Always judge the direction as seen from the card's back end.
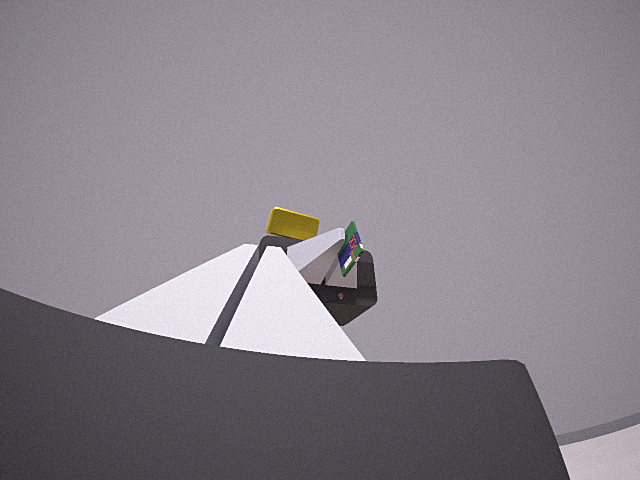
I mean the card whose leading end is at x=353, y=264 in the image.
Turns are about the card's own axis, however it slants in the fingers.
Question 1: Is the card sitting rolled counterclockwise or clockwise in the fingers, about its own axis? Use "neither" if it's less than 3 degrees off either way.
Counterclockwise
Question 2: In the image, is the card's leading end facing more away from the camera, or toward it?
Toward
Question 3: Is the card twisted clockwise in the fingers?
No
